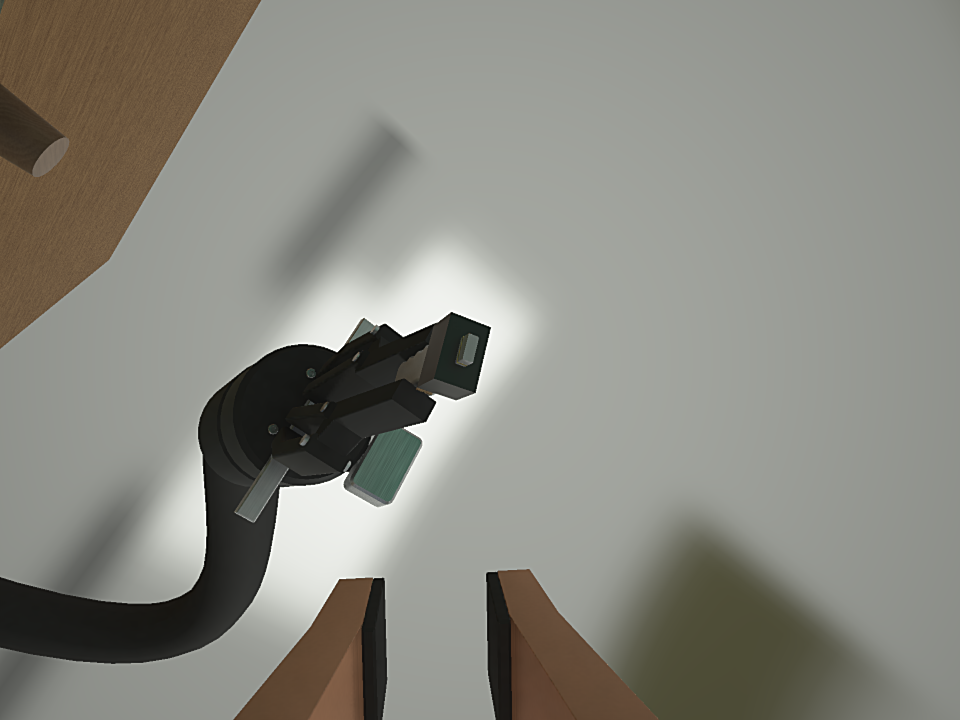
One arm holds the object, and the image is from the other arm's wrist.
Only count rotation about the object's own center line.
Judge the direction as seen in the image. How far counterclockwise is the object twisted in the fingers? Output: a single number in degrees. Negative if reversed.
15
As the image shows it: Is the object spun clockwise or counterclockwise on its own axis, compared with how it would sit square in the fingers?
Counterclockwise
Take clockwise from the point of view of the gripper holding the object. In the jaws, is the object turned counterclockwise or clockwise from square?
Clockwise
